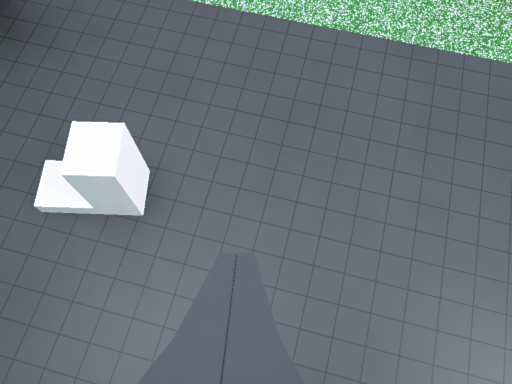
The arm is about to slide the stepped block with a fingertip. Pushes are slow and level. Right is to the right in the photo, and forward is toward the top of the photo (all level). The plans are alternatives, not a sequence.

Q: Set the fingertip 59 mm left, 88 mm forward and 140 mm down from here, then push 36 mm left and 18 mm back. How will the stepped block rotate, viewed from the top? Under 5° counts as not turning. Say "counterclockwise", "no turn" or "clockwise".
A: clockwise

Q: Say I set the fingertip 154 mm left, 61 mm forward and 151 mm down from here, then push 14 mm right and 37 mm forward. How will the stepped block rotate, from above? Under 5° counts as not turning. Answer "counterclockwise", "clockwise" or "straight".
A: clockwise

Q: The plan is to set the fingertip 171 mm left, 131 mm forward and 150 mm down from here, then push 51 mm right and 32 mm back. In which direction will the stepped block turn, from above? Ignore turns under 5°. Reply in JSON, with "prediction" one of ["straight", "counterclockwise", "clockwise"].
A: {"prediction": "counterclockwise"}

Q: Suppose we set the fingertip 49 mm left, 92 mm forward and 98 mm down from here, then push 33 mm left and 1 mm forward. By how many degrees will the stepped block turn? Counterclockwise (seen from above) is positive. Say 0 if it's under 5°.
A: 0
